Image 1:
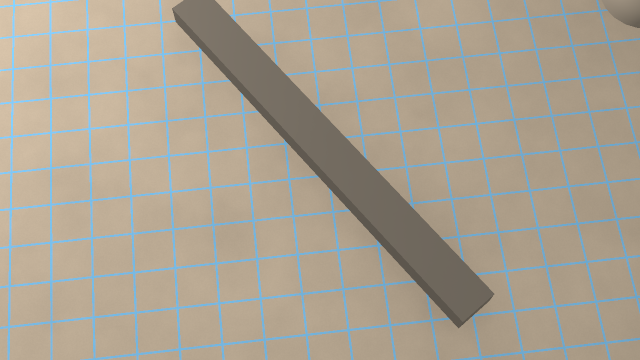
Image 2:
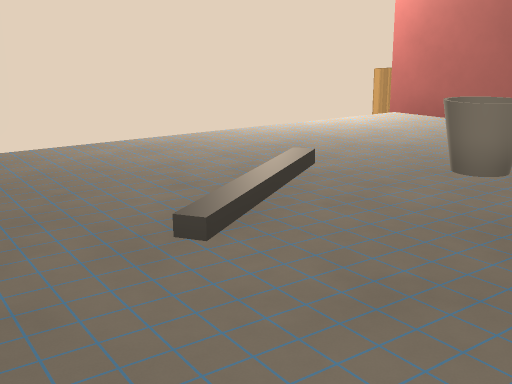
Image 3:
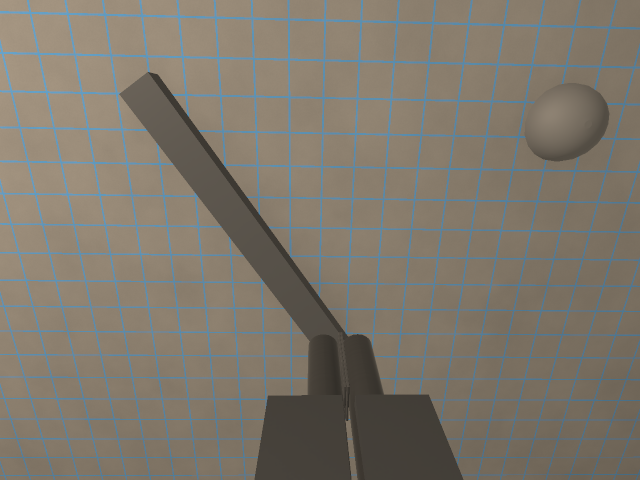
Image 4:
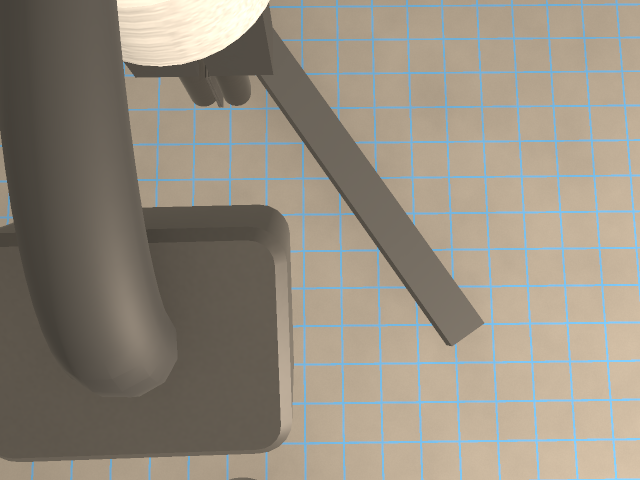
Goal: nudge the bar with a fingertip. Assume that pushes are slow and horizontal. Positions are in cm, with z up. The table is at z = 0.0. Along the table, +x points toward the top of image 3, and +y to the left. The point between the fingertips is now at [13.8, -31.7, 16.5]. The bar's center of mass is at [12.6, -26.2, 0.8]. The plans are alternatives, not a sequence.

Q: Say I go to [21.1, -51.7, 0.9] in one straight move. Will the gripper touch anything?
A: Yes.

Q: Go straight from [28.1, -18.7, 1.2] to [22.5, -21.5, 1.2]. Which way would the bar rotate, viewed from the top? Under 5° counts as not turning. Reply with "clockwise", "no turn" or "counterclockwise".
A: no turn

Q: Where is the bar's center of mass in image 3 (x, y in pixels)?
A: [256, 241]

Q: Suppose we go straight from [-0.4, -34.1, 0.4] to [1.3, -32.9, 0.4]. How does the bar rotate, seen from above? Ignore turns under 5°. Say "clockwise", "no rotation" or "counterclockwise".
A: no rotation

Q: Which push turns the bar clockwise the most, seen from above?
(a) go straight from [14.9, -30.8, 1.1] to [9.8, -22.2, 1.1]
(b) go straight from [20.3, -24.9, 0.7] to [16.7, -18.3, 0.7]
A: (a)
